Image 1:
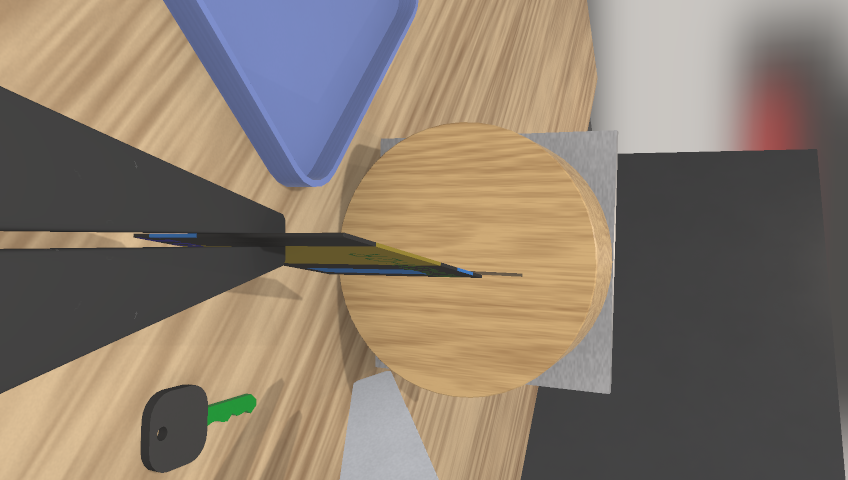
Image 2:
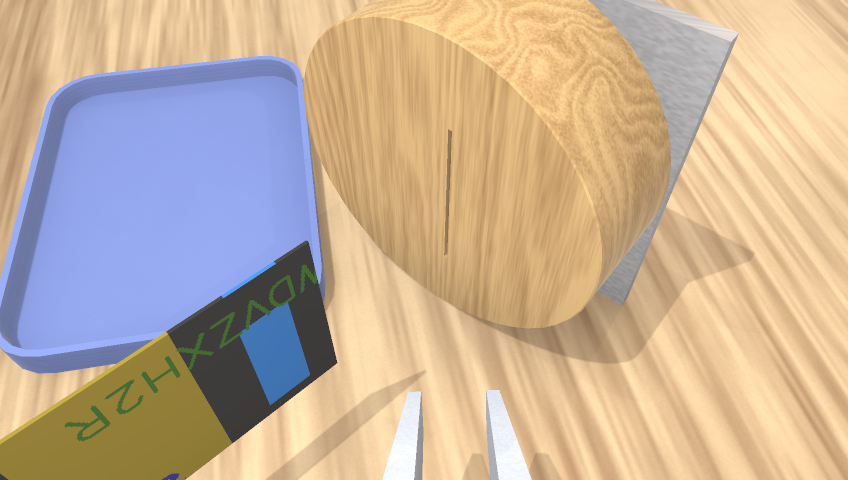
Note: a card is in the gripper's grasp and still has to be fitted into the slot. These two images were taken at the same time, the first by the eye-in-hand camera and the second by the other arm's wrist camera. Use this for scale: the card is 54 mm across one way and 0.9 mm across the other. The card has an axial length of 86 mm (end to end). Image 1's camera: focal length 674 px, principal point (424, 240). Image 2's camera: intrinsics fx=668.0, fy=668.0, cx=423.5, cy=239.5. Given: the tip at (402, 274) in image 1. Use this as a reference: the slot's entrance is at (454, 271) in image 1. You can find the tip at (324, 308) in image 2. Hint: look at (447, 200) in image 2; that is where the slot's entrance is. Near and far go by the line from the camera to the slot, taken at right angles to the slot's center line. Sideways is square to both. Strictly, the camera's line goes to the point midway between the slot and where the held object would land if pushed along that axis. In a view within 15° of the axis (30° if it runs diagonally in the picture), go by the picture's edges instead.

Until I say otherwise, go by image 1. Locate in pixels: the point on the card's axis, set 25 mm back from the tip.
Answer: (366, 266)
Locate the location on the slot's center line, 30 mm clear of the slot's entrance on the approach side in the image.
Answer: (424, 275)
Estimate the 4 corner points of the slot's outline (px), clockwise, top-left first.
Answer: (394, 267), (519, 273), (519, 276), (394, 270)
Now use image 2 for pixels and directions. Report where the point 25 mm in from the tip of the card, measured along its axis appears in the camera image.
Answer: (240, 368)
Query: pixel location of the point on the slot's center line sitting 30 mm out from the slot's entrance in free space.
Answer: (379, 265)
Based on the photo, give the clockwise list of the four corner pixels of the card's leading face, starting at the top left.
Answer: (307, 243), (310, 246), (337, 360), (335, 358)
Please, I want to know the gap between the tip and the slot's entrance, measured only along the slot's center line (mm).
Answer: 49.6
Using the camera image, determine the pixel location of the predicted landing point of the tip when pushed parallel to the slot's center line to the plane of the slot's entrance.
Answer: (444, 196)
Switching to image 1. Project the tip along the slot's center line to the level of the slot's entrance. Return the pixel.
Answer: (456, 268)
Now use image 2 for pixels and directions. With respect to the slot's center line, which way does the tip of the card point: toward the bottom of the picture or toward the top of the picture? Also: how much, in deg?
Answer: 7° down
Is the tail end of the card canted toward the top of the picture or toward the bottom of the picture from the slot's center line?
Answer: up
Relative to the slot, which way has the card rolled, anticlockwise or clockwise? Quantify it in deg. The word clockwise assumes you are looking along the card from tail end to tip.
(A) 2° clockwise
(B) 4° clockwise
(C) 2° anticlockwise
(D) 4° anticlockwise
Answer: C
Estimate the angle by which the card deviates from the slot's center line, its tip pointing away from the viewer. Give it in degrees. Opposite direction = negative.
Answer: -4
